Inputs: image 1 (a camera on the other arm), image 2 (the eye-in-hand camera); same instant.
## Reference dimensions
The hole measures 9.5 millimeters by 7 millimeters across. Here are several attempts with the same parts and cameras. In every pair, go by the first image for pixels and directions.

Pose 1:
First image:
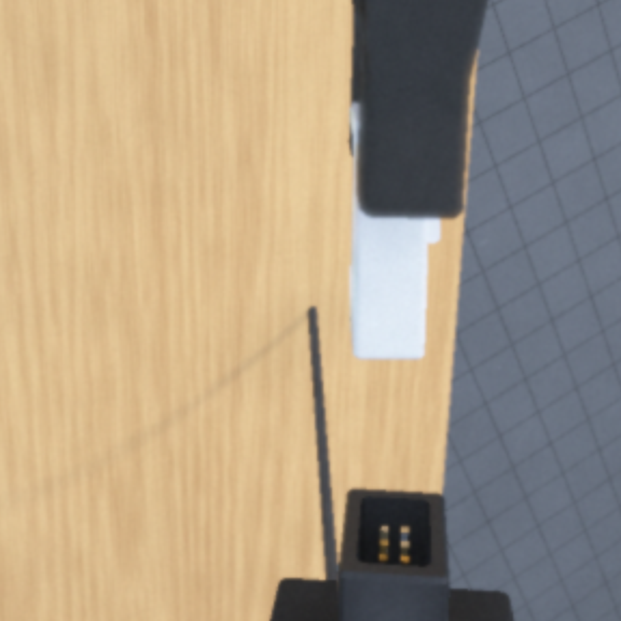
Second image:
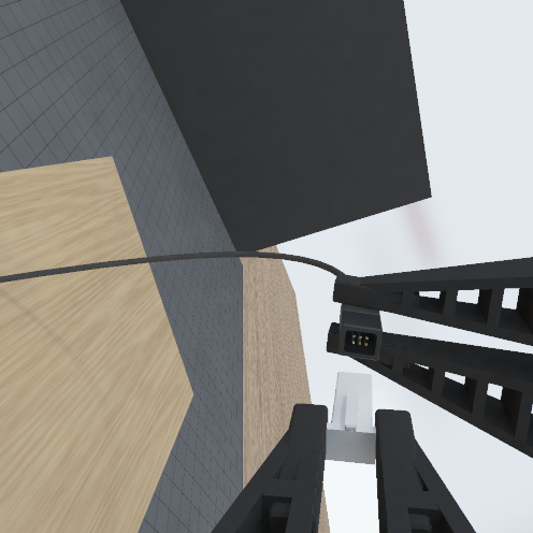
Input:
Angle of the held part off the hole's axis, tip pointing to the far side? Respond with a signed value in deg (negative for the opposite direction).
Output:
-3.0
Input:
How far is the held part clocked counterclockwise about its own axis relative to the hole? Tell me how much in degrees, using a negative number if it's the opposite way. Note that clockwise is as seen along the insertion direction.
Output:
+6.0
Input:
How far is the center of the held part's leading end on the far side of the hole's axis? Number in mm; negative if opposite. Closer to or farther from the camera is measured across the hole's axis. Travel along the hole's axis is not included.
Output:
+2
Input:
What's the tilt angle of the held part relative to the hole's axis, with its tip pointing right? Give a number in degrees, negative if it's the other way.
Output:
-0.2
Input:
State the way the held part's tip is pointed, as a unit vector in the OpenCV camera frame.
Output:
[-0.02, 0.99, 0.13]
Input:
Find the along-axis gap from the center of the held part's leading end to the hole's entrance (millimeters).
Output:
19 mm

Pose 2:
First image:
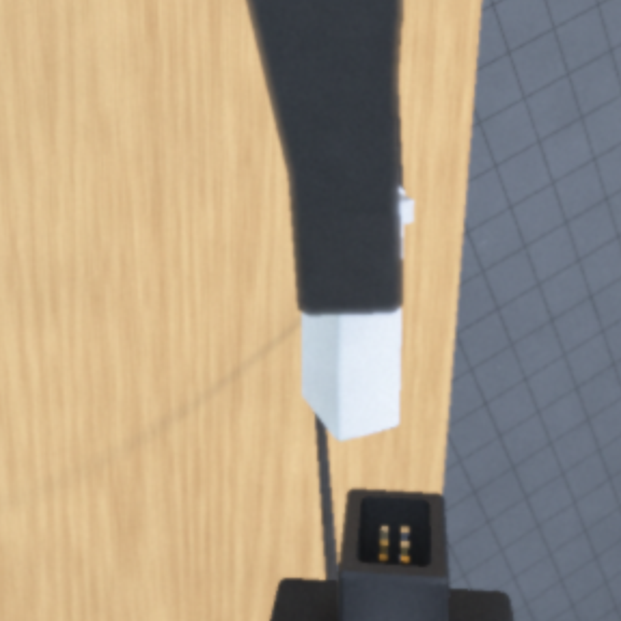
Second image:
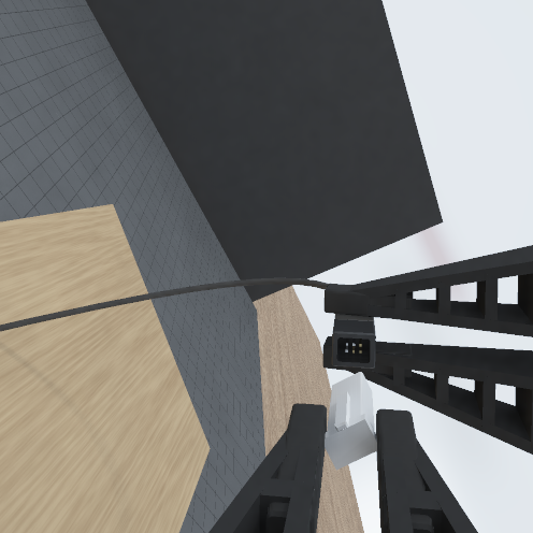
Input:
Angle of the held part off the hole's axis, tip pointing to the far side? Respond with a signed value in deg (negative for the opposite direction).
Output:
0.0
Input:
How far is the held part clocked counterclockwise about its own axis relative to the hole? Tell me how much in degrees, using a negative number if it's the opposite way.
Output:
+29.0
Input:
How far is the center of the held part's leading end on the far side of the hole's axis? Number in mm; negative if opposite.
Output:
0
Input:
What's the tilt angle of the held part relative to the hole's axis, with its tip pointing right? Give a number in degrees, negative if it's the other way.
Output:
0.0
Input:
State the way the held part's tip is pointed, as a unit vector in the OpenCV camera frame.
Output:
[-0.01, 0.98, 0.18]
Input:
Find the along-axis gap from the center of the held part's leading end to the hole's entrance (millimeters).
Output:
12 mm

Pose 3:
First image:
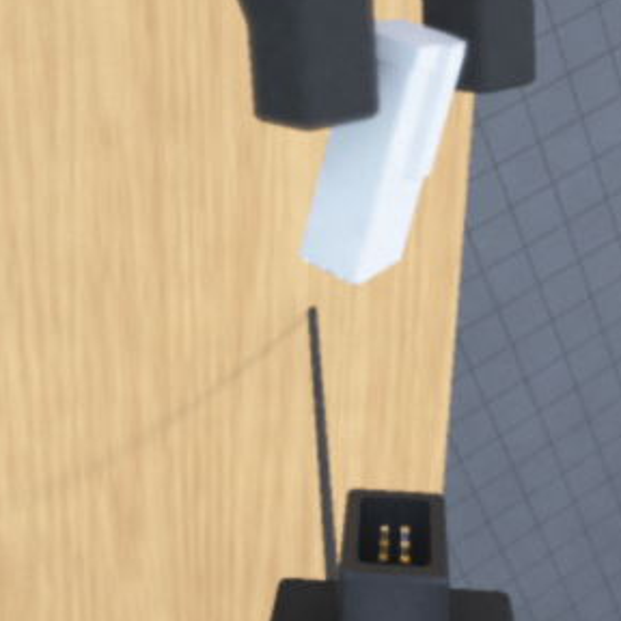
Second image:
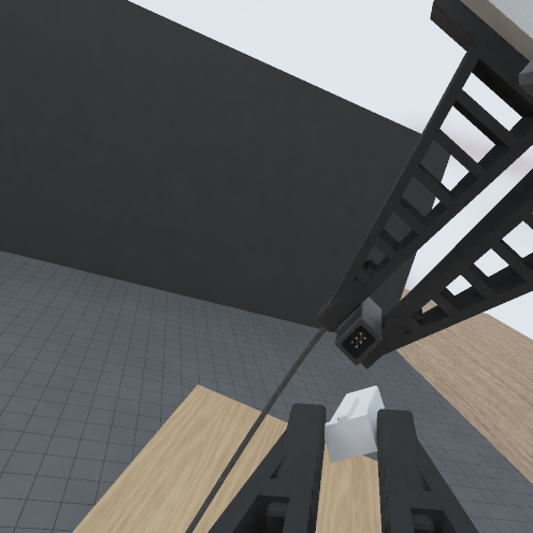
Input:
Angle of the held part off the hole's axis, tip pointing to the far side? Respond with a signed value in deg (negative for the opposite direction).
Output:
+3.5
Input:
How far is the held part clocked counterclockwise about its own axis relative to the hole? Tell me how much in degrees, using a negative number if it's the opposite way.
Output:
-26.2
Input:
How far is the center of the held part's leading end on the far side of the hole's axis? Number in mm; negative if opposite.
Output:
+1
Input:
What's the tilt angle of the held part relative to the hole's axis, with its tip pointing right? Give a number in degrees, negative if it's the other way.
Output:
-13.3
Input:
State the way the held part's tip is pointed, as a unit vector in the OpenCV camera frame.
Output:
[-0.24, 0.94, 0.24]
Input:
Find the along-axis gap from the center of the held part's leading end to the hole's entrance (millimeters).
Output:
27 mm

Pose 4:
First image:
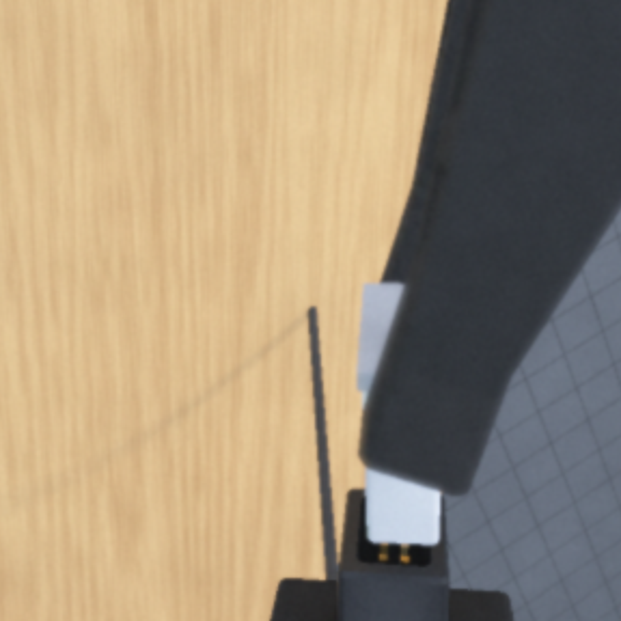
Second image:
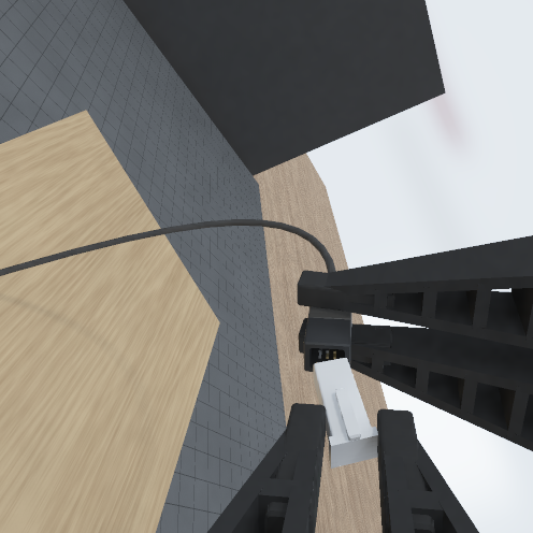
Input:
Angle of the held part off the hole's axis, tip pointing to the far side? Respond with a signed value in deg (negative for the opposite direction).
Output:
+17.7
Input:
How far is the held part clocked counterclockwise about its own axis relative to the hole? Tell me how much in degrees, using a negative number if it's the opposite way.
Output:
0.0
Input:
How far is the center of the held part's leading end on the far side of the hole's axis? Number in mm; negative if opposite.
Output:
-1
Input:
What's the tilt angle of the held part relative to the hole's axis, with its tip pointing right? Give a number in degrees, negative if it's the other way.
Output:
+1.3
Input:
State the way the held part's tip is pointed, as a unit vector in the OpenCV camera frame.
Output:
[0.04, 0.88, 0.47]
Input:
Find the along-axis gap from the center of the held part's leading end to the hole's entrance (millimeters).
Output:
4 mm

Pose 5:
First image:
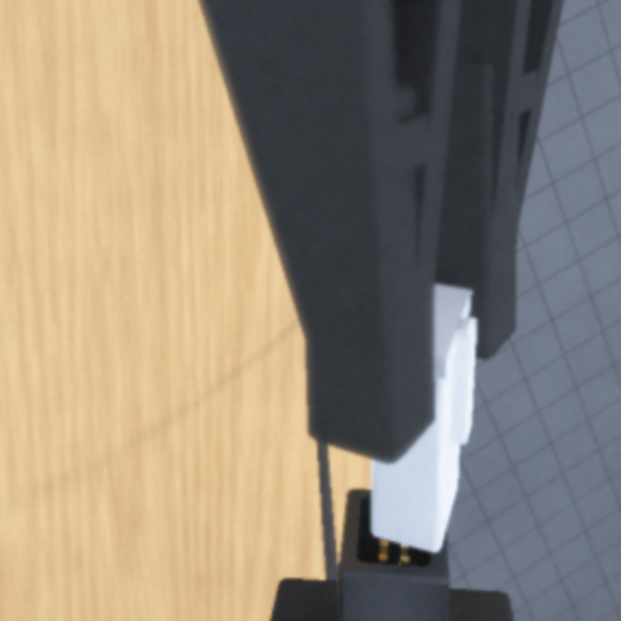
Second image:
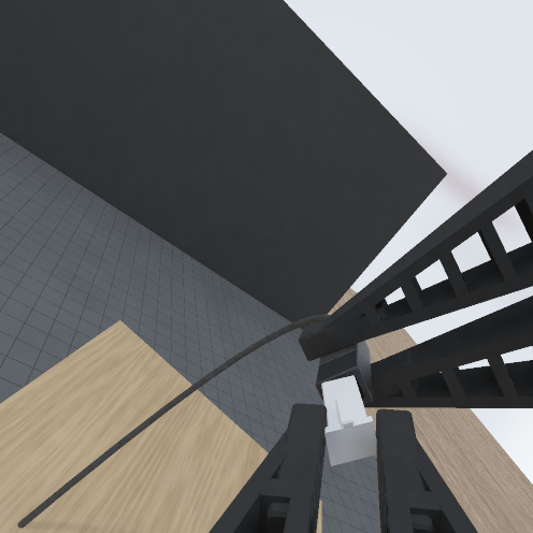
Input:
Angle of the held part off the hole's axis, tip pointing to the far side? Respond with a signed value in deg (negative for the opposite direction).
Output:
+9.5
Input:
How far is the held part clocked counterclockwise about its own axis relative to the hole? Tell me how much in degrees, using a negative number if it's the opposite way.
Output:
-14.3
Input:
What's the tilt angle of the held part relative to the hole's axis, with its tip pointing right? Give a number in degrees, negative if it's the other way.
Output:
+0.4
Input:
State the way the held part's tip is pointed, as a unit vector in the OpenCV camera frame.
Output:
[0.01, 0.94, 0.34]
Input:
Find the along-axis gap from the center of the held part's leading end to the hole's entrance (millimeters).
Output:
2 mm
